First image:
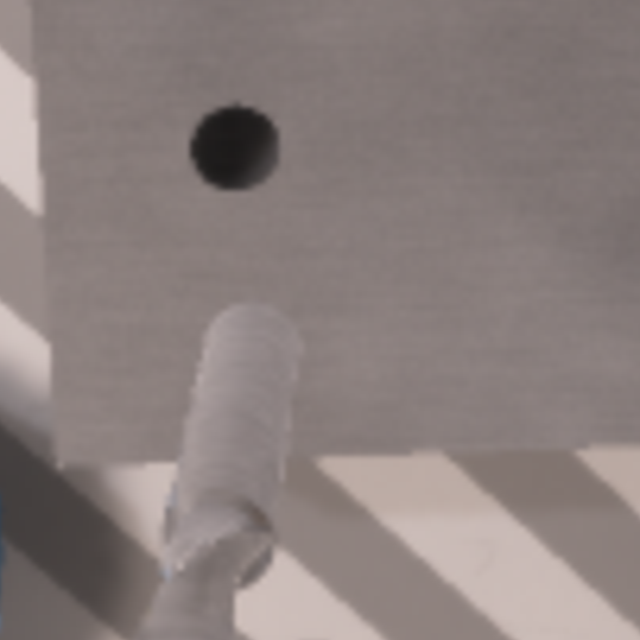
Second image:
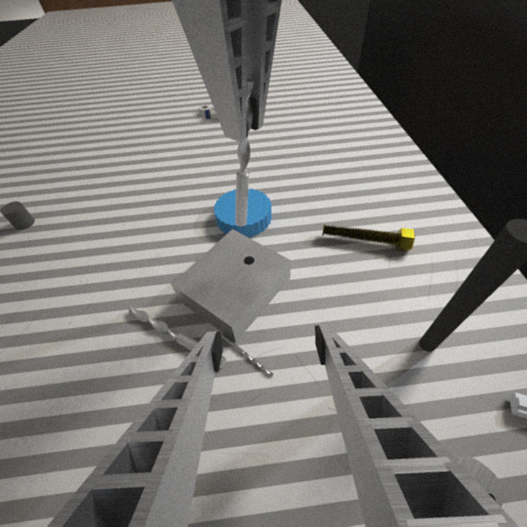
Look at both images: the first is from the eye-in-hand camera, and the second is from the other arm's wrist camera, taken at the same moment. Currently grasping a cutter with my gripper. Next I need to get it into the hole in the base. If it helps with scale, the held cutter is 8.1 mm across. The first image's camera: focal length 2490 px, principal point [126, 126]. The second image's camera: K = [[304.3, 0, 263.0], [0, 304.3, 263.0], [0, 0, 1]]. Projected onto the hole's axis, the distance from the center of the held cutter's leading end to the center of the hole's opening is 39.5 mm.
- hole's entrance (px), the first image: [235, 148]
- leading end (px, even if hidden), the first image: [253, 343]
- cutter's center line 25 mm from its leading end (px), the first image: [233, 454]
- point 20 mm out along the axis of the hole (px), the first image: [243, 222]
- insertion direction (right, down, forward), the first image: [0.00, -0.33, 0.94]
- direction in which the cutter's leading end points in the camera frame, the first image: [0.11, -0.26, 0.96]
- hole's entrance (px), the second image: [249, 260]
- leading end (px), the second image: [240, 223]
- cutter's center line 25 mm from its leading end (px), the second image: [241, 194]
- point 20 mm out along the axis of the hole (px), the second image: [246, 243]
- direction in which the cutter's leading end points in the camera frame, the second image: [-0.09, 0.65, 0.75]
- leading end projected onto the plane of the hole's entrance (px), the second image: [245, 258]
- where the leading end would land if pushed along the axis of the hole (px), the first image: [235, 180]
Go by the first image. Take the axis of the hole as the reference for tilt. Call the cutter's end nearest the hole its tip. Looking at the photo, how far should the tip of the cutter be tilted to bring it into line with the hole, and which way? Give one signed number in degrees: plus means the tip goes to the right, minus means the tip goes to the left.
-5.6°
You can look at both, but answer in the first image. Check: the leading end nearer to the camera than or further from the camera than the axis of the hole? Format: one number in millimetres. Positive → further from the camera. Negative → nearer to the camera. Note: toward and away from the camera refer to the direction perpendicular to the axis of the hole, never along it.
3
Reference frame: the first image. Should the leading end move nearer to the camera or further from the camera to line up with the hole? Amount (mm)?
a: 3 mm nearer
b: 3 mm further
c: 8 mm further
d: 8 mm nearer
a
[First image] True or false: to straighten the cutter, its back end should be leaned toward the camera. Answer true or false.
false
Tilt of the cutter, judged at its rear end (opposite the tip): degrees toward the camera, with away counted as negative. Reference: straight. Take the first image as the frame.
5.3°
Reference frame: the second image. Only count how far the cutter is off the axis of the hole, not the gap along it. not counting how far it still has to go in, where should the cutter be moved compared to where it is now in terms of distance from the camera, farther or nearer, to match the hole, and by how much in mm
nearer, 3 mm
